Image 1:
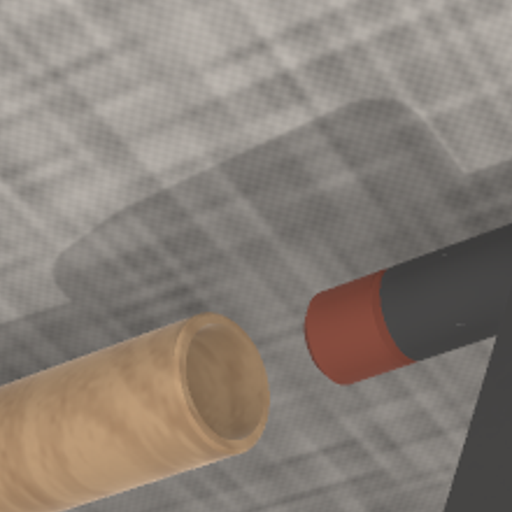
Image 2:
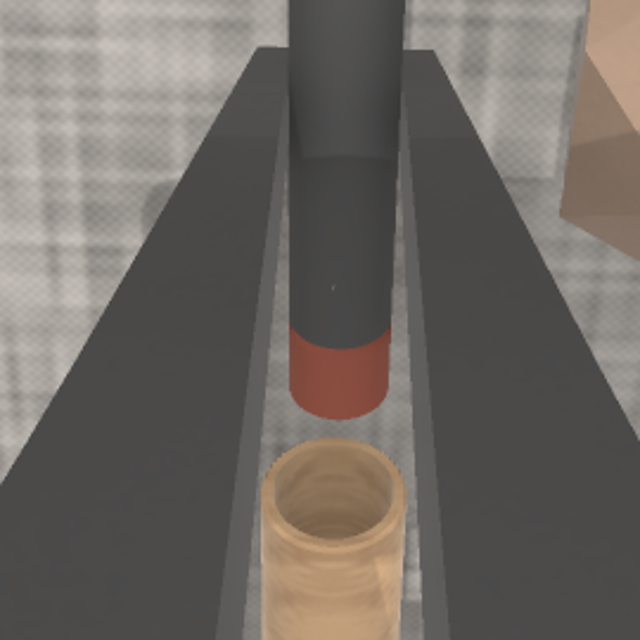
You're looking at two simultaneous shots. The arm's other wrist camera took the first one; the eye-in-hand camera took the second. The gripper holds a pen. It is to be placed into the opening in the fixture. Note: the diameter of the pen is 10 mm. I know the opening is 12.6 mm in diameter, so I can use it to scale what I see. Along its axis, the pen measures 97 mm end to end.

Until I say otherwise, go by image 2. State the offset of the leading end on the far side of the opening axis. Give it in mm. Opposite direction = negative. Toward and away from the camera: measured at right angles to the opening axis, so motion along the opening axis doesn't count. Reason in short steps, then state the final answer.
Image 2: leading end at (338,391), opening at (333,489)
Image 1: leading end at (327,340), opening at (226,381)
Let g be the gap along the axis, d the offset away from image 2's camera, and s the offset to the right in image 2
s ≈ 0.3 mm
In image 2 it looks 9.2 mm out along the axis: 0.68 g + 0.73 d = 9.2
In image 1 it looks -0.5 mm across the axis (down is positive): -0.65 d + 0.76 s = -0.5
Solving: g = 12.3 mm, d = 1.1 mm
Answer: 1.1
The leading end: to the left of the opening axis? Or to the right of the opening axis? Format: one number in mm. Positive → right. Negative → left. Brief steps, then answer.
Leading end at (338,391), opening at (333,489)
Gap along the axis ≈ 12.2 mm
Pushed straight in, it lands at (336,480)
Its miss has a component of 2.7 px right
Scale that way ≈ 9.59 px/mm
Offset = 2.7 / 9.59 = 0.3 mm
Answer: 0.3
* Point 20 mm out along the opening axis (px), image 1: (388,325)
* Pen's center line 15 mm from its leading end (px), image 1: (453,297)
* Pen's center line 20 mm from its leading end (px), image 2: (342,225)
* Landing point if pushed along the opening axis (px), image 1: (230,374)
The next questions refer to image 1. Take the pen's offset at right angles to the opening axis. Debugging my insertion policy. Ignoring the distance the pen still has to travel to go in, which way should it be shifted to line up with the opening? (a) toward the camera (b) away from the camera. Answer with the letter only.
a
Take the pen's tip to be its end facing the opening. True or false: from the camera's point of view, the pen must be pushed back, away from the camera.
False
